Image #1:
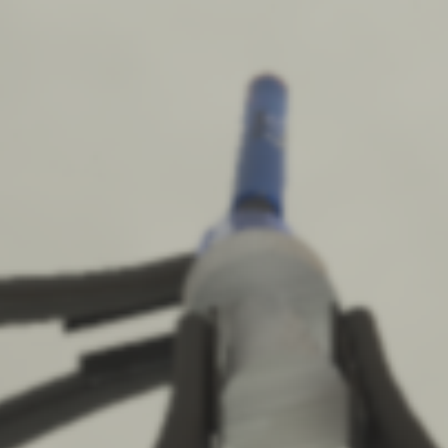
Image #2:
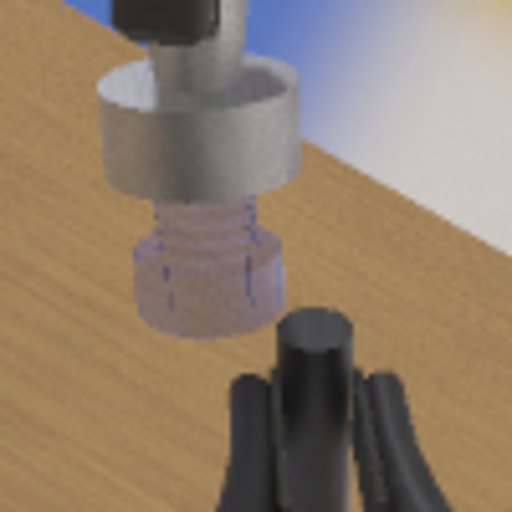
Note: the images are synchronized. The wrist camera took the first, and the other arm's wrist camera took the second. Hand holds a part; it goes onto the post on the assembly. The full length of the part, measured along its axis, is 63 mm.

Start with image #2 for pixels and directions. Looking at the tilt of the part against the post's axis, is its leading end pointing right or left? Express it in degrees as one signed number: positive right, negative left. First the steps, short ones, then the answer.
Leading end at (211, 307)
30 mm back along its center line: (198, 89)
If it were straight, that would be at (205, 100)
The difference has a component of 8.1 px left
At about 8.04 px/mm, that's 8.1 / 8.04 = 1.0 mm
Its back end leans asin(1.0 / 30) = 2° that way, so its leading end points right
Answer: 2

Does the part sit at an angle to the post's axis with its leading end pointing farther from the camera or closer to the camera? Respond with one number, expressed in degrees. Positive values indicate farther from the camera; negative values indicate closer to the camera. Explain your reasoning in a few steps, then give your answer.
If it were straight, the part would be seen about 57° from end-on
It's seen about 65° from end-on
Its back end leans 65 - 57 = 8° farther from the camera, so its leading end points closer to the camera
Answer: -8

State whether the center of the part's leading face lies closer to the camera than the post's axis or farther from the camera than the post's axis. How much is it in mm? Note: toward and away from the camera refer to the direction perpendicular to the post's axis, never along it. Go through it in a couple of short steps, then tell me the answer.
Image #2: leading end at (211, 307), post at (315, 328)
Image #1: leading end at (249, 260), post at (246, 327)
Let g be the gap along the axis, d the offset away from image #2's camera, and s the offset to the right in image #2
s ≈ -13.6 mm
In image #2 it looks 2.5 mm out along the axis: 0.83 g + 0.55 d + 0.02 s = 2.5
In image #1 it looks -0.6 mm across the axis (right is positive): 0.96 d + 0.27 s = -0.6
Solving: g = 1.2 mm, d = 3.2 mm
Answer: 3.2 mm farther

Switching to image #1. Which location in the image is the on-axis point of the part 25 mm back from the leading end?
(261, 311)

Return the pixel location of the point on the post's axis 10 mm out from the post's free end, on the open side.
(244, 351)

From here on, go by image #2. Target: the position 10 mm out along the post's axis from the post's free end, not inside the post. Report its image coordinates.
(315, 262)

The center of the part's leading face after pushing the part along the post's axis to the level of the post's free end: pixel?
(211, 315)

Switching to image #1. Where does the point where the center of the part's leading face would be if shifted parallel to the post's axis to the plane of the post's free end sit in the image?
(249, 257)

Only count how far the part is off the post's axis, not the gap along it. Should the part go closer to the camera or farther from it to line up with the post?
Farther

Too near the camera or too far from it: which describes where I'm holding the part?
Too near the camera.
